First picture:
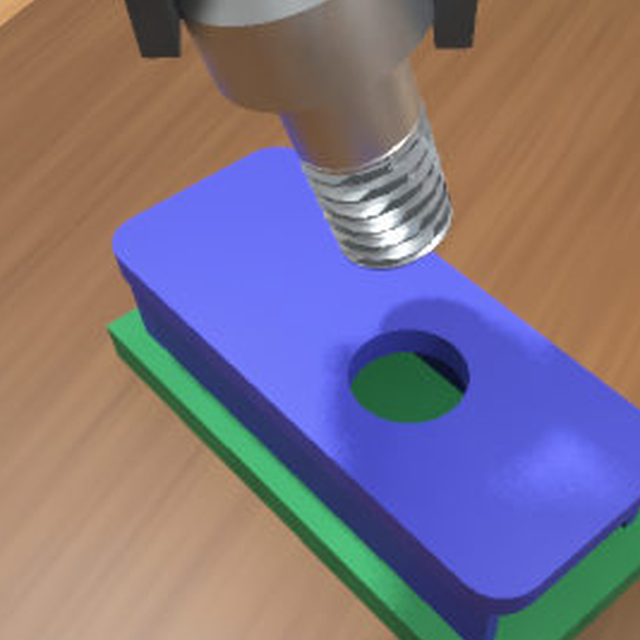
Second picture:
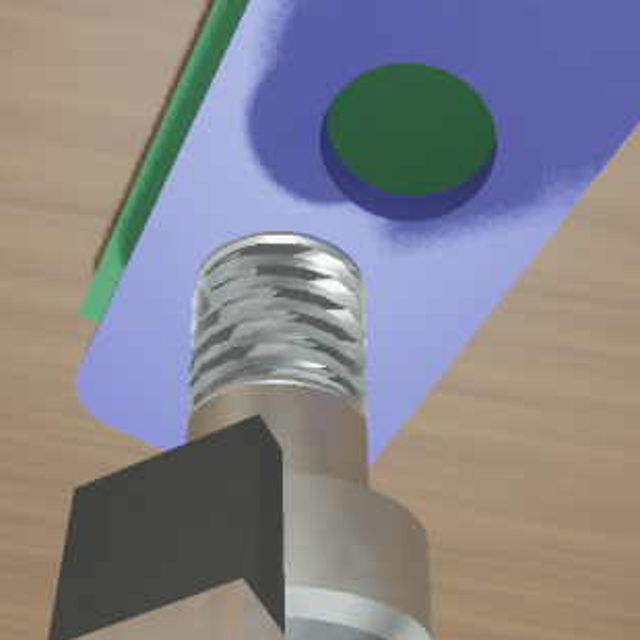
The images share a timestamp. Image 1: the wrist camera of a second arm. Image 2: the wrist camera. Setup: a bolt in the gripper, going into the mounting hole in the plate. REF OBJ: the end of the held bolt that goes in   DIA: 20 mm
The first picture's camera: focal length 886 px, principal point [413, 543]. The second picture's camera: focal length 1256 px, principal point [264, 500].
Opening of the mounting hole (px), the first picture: [408, 374]
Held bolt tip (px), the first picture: [396, 227]
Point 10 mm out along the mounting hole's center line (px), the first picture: [409, 334]
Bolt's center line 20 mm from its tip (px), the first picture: [357, 123]
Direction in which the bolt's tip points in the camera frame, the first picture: [0.26, 0.44, 0.86]
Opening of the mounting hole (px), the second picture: [407, 145]
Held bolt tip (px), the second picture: [279, 284]
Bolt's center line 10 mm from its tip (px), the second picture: [278, 354]
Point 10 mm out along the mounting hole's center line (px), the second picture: [398, 191]
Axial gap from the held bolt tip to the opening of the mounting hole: 19.5 mm
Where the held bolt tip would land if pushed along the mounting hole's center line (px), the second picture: [305, 191]
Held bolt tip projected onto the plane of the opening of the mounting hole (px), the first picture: [396, 314]
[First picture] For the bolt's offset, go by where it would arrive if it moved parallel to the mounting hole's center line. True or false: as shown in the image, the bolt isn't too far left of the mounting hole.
False
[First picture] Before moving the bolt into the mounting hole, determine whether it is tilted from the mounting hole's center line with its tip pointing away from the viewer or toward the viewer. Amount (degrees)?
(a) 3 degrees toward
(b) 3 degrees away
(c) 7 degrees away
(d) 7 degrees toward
b
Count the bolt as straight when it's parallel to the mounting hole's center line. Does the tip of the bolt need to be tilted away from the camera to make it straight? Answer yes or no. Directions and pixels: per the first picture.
no
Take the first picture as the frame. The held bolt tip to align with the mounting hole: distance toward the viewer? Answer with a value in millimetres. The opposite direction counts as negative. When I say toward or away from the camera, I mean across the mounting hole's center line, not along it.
14.2
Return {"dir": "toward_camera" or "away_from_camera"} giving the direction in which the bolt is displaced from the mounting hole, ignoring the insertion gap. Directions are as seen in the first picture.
{"dir": "away_from_camera"}
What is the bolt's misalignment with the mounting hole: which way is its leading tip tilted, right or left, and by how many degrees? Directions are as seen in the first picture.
Right, 16 degrees
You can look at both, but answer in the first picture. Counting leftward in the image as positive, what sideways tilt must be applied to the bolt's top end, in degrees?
-16°
